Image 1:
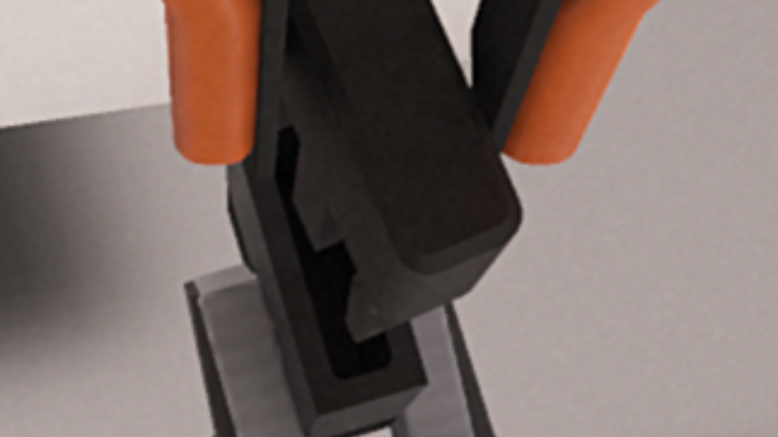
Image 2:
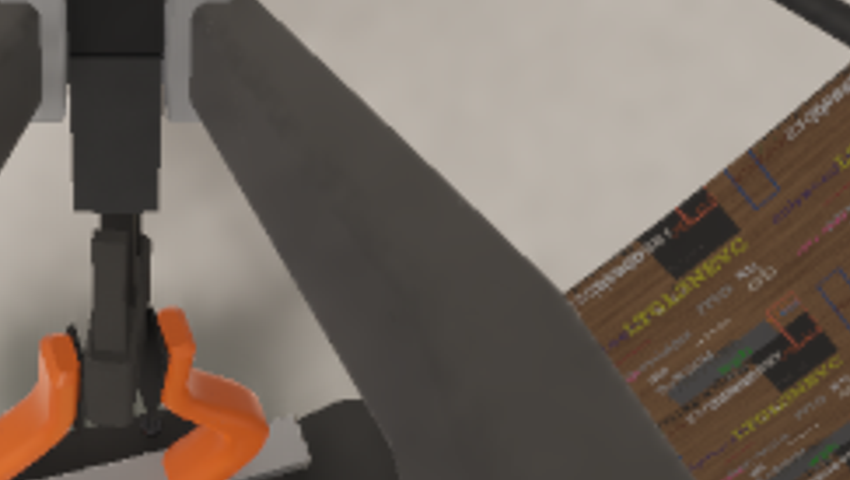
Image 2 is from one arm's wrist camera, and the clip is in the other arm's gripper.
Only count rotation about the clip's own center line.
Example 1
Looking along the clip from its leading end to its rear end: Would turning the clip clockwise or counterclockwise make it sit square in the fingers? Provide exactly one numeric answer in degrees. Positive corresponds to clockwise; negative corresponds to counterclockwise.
-24
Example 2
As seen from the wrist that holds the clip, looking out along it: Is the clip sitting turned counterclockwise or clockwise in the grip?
Counterclockwise
